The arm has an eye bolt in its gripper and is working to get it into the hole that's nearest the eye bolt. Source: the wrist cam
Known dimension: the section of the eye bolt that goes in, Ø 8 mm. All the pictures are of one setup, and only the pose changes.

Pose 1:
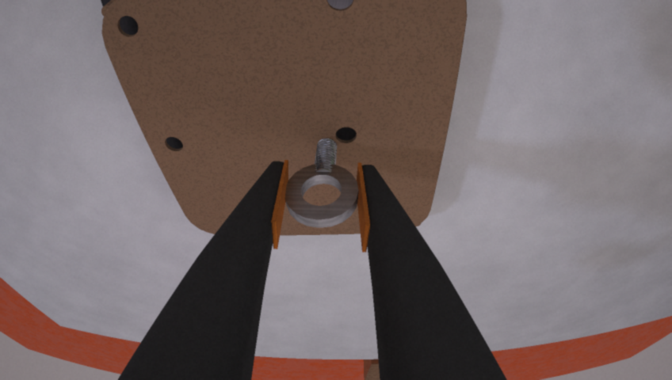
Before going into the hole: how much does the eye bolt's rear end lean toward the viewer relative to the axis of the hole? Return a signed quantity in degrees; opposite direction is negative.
-1

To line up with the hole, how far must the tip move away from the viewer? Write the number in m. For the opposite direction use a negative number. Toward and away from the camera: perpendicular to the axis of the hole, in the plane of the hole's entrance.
-0.003

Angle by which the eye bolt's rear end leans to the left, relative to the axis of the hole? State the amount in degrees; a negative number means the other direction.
3

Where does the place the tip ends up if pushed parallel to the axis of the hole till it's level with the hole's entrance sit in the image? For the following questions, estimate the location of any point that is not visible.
(327, 141)

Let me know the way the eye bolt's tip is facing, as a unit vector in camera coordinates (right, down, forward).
[0.06, -0.76, 0.65]

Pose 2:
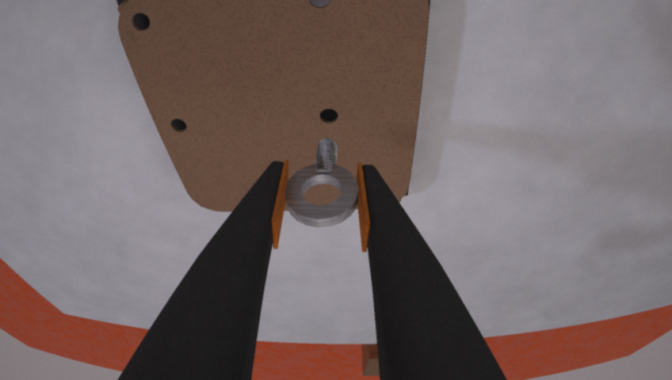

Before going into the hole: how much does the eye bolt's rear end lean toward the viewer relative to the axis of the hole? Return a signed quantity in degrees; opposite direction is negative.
0

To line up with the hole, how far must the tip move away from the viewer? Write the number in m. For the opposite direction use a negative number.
0.004

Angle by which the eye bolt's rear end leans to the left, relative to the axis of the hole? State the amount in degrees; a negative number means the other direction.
4

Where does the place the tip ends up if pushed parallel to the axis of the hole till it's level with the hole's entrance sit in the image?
(329, 109)

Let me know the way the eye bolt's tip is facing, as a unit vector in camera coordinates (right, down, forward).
[0.08, -0.75, 0.66]

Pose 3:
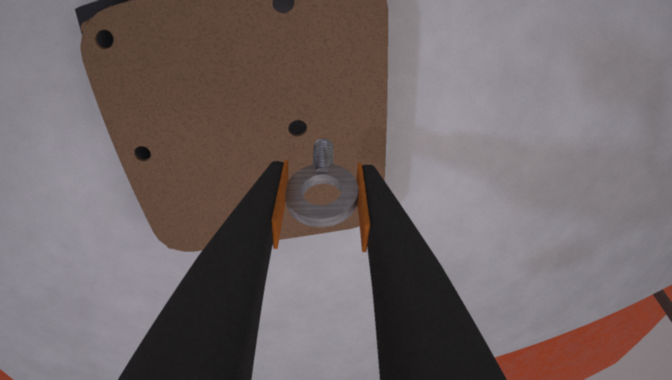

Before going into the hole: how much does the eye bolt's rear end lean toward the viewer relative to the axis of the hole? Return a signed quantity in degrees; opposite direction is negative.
-8

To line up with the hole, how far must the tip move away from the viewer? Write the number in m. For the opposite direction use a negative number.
0.001

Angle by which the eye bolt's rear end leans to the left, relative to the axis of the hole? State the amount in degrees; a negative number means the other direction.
11

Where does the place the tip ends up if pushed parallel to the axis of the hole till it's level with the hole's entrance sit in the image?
(317, 121)

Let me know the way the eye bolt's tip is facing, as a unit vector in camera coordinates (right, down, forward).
[0.01, -0.75, 0.66]

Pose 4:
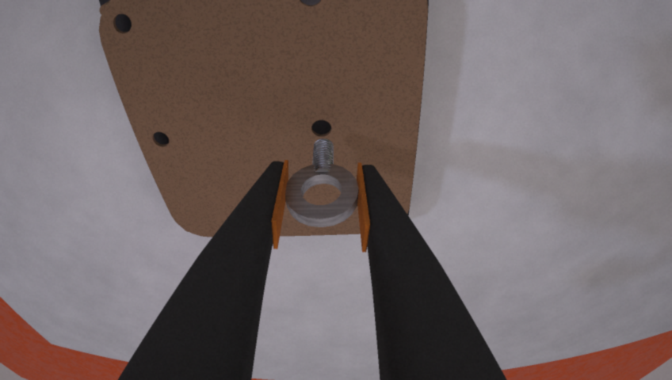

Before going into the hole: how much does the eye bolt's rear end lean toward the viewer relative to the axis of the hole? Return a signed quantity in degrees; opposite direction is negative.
-6

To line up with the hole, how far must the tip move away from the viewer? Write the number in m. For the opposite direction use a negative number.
-0.001

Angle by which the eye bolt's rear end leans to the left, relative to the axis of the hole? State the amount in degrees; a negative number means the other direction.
0

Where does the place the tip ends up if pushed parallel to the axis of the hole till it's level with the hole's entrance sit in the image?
(324, 131)

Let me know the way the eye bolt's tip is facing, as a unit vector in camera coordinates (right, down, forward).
[0.01, -0.75, 0.66]

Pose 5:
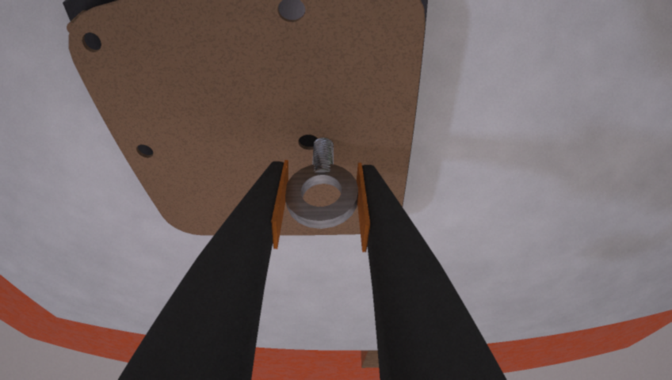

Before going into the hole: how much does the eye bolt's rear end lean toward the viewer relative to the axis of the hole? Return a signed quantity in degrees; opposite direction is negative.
0

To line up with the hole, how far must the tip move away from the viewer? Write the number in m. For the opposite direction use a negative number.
-0.001

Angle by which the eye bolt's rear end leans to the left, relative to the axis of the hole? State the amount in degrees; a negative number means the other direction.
0

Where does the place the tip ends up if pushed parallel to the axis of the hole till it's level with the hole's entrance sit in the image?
(323, 144)

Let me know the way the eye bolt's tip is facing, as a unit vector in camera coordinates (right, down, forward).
[0.01, -0.77, 0.63]

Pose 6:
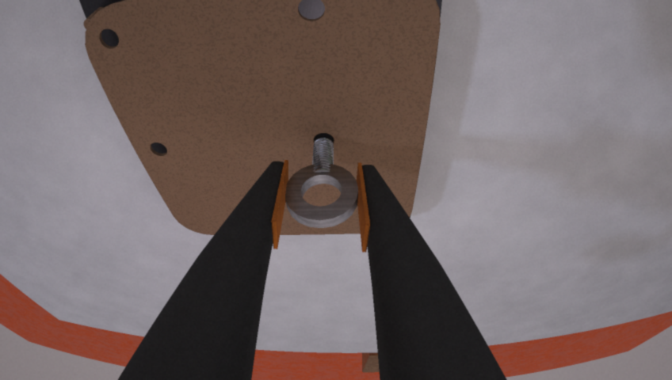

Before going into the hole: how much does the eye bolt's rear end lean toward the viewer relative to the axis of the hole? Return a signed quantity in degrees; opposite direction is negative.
0

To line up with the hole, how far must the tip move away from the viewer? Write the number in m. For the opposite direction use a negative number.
0.000

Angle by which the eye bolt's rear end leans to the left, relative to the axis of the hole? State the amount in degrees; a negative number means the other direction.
0

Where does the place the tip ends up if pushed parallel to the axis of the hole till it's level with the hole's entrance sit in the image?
(323, 140)

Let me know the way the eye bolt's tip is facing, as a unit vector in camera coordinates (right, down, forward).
[0.01, -0.76, 0.65]

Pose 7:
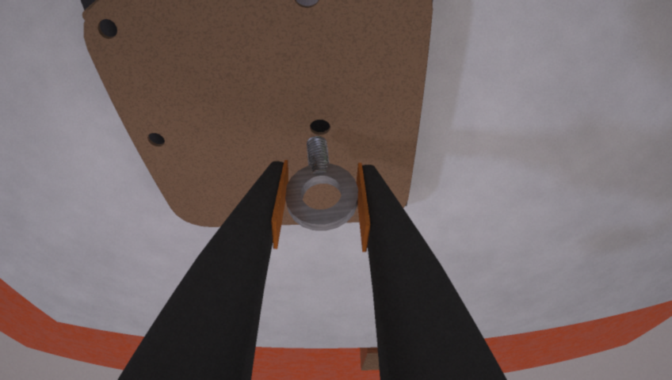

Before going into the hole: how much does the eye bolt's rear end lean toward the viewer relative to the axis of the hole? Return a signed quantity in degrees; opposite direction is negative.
-6

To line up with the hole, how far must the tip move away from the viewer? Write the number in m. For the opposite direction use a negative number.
-0.001

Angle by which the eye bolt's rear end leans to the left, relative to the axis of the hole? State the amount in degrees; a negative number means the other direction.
-5

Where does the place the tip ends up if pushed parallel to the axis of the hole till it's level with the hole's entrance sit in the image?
(317, 129)

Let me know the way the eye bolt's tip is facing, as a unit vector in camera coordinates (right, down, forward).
[-0.10, -0.82, 0.56]

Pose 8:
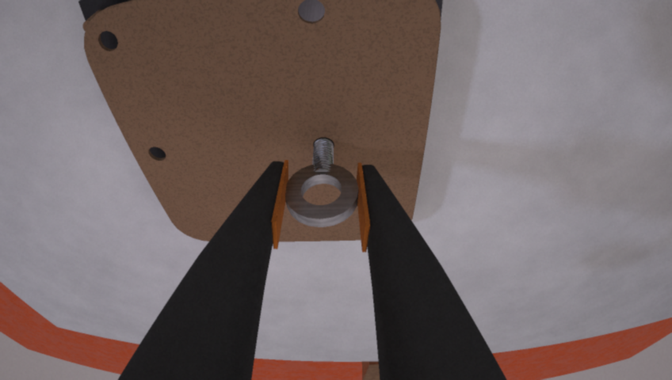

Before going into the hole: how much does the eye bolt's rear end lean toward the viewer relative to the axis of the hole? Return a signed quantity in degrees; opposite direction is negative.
0

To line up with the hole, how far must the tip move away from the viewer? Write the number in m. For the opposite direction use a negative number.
0.000

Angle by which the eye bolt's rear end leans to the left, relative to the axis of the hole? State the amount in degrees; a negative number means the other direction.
0

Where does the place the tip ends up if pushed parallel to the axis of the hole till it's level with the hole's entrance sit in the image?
(323, 145)

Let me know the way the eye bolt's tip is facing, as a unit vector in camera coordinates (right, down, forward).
[0.01, -0.75, 0.66]
